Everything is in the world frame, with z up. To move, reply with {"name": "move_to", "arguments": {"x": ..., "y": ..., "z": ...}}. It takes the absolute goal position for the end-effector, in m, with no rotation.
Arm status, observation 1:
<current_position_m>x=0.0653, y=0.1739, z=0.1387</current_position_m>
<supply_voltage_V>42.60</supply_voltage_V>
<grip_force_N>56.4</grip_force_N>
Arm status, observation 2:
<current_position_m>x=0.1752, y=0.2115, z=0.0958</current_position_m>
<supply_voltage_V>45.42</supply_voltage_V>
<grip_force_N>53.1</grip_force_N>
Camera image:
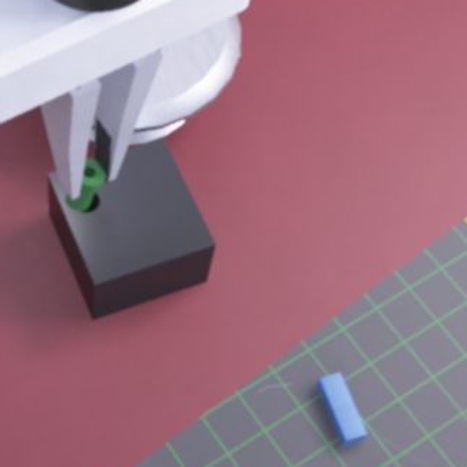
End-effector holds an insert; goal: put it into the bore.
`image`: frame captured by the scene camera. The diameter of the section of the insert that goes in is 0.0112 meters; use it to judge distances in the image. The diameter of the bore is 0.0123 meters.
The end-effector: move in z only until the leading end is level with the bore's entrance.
{"name": "move_to", "arguments": {"x": 0.1752, "y": 0.2115, "z": 0.0918}}
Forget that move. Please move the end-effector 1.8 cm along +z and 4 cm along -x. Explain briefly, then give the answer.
Now at x=0.1752, y=0.2115, z=0.0958
Move by x=-0.0400, y=0.0000, z=0.0180
x: 0.1752 - 0.0400 = 0.1352
y: 0.2115 + 0.0000 = 0.2115
z: 0.0958 + 0.0180 = 0.1138
So: {"name": "move_to", "arguments": {"x": 0.1352, "y": 0.2115, "z": 0.1138}}
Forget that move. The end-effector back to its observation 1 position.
{"name": "move_to", "arguments": {"x": 0.0653, "y": 0.1739, "z": 0.1387}}
